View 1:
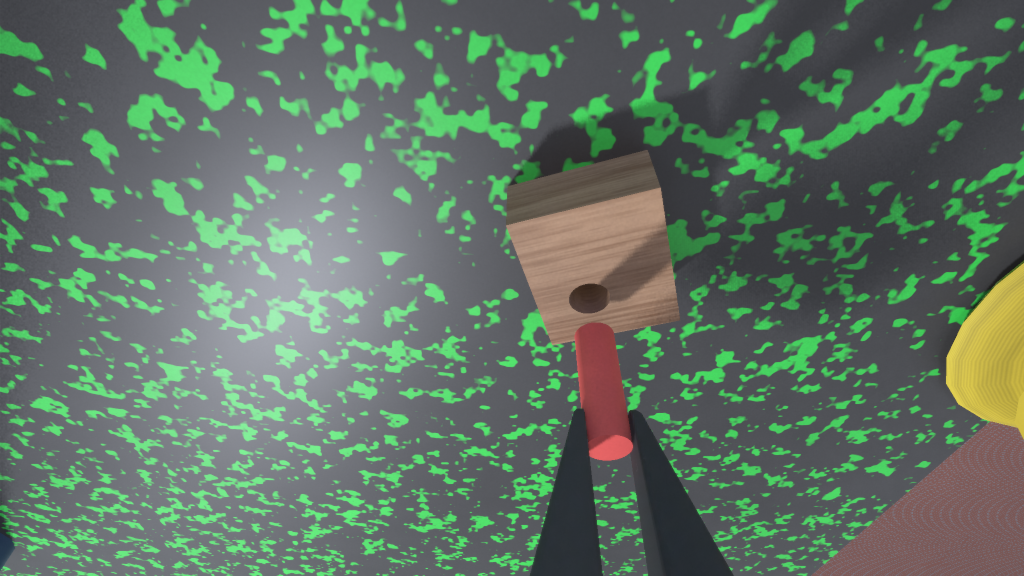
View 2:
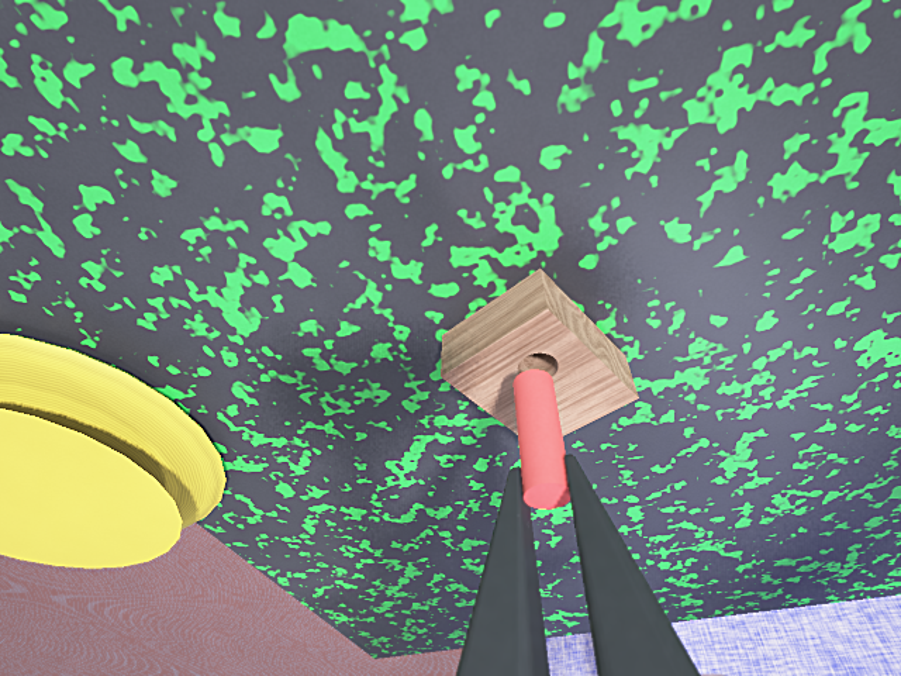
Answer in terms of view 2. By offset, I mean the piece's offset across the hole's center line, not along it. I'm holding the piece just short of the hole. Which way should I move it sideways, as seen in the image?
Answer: Right.
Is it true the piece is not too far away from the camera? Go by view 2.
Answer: Yes
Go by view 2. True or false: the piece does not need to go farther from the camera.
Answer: False
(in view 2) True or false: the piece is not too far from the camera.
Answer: True
